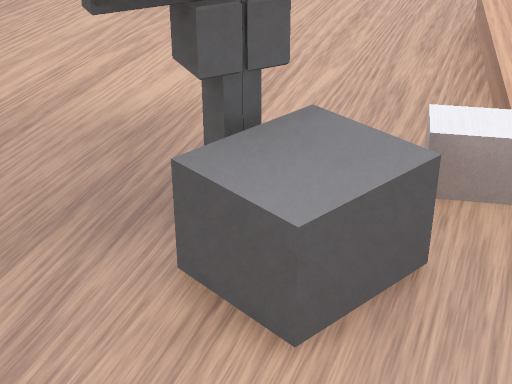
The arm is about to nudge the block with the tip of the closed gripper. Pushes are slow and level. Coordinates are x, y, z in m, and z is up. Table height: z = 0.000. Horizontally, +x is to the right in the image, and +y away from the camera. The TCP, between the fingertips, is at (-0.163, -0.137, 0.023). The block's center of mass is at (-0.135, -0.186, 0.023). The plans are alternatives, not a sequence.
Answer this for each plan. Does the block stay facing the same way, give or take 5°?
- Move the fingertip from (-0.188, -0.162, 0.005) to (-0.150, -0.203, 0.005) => No
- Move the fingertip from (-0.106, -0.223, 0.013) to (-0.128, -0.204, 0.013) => No
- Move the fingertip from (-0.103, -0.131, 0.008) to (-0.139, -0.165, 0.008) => No
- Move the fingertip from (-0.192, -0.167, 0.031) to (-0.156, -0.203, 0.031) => No
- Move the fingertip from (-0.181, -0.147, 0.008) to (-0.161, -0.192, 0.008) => No
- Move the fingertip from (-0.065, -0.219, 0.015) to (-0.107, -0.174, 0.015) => No
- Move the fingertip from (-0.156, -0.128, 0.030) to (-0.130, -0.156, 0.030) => No
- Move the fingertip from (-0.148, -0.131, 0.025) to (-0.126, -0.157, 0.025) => No
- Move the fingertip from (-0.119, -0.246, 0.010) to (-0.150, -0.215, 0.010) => No
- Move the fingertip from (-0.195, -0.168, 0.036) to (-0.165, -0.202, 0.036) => No
